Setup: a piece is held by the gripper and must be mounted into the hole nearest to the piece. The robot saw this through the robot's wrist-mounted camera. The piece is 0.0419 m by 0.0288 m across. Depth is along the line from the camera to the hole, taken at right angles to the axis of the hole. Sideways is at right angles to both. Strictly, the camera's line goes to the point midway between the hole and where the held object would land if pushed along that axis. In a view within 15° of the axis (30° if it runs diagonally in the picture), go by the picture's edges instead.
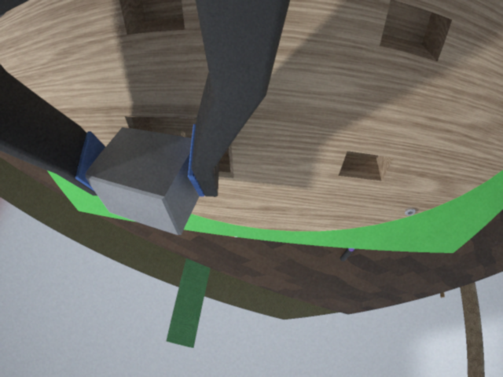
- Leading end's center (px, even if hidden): [164, 153]
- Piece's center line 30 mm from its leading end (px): [134, 201]
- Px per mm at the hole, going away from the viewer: 1.3
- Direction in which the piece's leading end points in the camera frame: [0.27, -0.76, 0.59]
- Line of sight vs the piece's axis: 55°
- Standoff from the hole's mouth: 0.0043 m
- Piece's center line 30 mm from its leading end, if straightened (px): [142, 203]
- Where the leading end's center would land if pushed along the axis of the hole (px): [167, 147]
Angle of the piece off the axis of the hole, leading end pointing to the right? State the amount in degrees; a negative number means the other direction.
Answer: 7
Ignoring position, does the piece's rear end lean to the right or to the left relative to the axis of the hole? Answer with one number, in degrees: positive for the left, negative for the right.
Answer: 7
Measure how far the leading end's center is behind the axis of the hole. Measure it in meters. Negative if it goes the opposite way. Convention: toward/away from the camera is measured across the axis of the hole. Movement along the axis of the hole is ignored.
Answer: 0.0036
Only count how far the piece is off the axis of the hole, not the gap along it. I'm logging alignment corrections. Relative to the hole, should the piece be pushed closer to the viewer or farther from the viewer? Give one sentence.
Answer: It should be pushed closer to the viewer.
